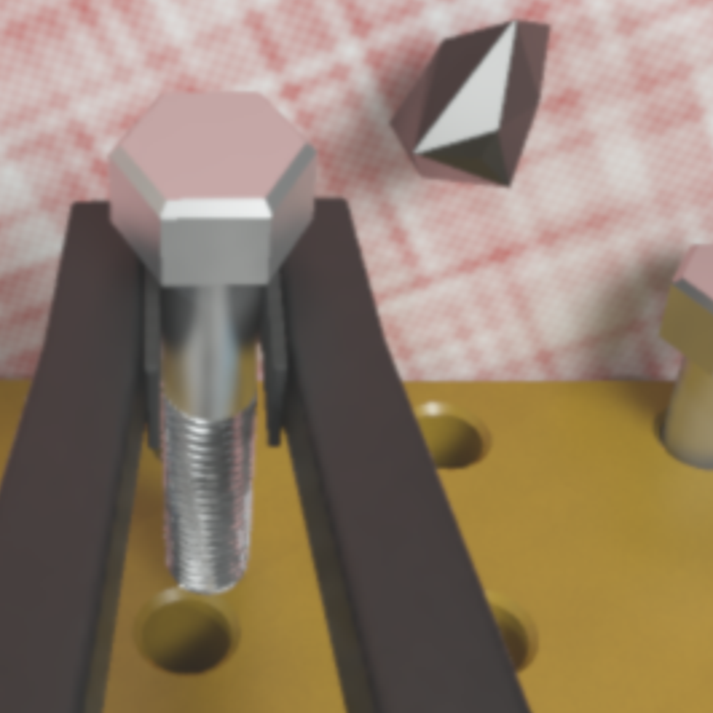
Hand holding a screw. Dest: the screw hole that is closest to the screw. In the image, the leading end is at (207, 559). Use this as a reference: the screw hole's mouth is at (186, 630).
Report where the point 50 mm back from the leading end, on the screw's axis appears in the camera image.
(210, 337)

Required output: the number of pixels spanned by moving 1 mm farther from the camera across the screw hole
6.0

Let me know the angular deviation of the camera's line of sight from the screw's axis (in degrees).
31°

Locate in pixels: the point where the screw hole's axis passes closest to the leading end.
(186, 625)

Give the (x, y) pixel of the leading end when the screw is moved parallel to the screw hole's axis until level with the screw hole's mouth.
(207, 564)

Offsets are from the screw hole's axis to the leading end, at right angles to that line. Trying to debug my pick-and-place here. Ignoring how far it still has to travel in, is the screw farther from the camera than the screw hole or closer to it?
Farther

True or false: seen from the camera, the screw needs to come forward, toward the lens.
True

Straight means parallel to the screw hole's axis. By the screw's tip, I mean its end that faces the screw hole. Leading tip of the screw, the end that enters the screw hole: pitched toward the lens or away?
Away
